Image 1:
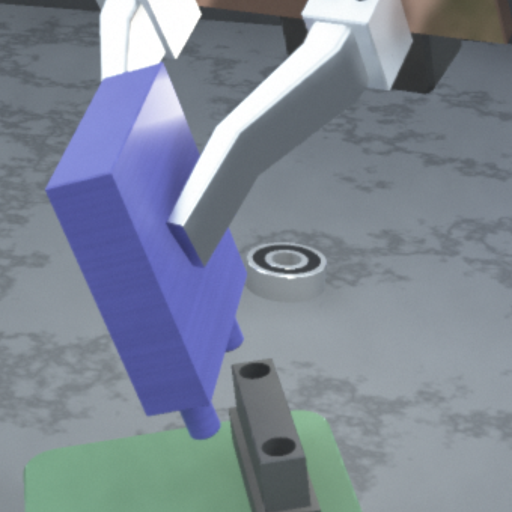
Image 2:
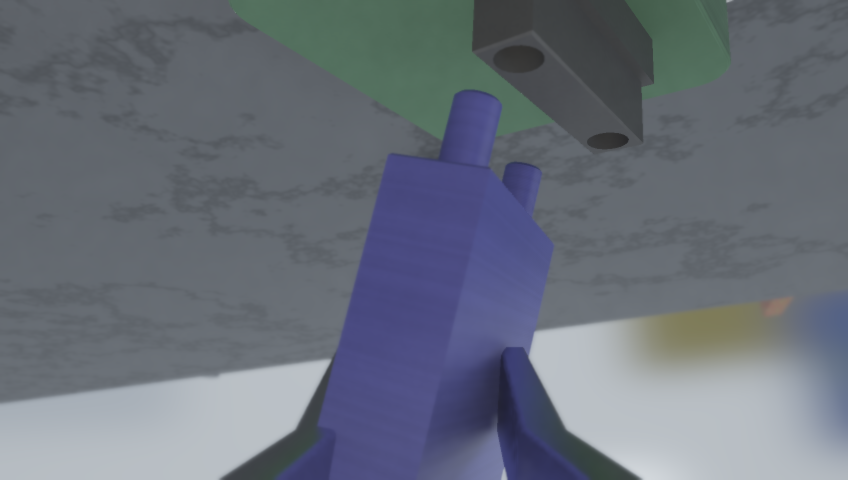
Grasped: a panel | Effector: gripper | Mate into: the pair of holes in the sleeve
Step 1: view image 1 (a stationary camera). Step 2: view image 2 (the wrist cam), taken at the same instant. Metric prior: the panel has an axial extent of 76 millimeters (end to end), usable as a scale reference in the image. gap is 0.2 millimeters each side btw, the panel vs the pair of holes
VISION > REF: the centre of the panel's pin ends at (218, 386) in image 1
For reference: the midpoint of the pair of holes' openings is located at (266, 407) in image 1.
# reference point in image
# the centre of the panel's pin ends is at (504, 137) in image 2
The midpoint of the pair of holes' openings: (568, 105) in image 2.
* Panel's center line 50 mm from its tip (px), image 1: (147, 217)
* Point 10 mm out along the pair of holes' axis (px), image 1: (262, 372)
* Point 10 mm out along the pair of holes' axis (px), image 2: (568, 156)
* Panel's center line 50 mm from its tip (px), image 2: (440, 405)
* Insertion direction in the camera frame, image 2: [0.06, -0.96, 0.26]
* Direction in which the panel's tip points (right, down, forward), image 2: [0.24, -0.96, 0.11]
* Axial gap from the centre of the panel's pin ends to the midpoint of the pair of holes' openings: 5.6 mm
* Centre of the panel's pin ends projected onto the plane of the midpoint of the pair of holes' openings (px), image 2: (505, 110)
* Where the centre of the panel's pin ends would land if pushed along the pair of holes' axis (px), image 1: (221, 405)

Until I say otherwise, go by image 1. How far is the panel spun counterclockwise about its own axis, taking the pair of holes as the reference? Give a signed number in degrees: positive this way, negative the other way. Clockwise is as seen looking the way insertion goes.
-18

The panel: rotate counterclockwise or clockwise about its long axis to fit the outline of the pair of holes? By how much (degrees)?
Counterclockwise, 18°

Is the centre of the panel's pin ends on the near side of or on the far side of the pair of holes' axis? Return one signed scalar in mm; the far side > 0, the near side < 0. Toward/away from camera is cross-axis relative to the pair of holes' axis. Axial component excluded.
3.3

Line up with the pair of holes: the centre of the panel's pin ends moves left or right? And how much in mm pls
Right, 11.1 mm

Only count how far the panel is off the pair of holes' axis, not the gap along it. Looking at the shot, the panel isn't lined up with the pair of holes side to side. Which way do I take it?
Right

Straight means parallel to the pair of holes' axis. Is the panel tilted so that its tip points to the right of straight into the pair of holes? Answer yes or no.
yes

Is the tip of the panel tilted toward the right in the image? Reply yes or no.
yes

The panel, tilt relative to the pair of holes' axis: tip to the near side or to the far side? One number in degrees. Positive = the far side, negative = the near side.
1

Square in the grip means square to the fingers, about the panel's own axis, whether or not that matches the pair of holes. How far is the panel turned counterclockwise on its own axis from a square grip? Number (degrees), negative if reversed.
20
